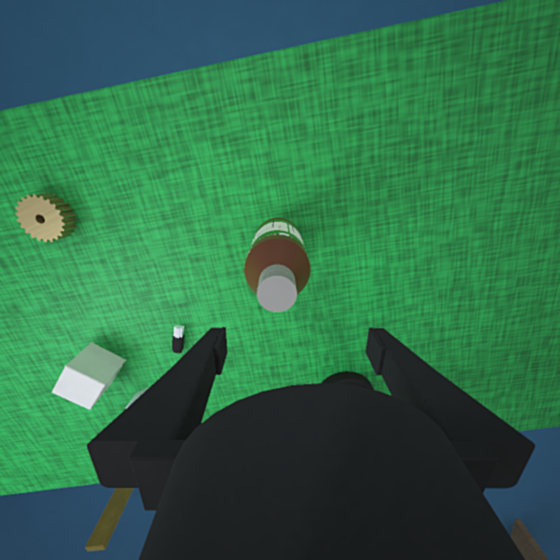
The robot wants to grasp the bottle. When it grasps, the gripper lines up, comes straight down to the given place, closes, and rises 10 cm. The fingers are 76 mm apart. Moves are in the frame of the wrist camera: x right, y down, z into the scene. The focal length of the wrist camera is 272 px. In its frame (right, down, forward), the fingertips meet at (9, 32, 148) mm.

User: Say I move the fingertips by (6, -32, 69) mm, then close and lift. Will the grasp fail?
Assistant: No.
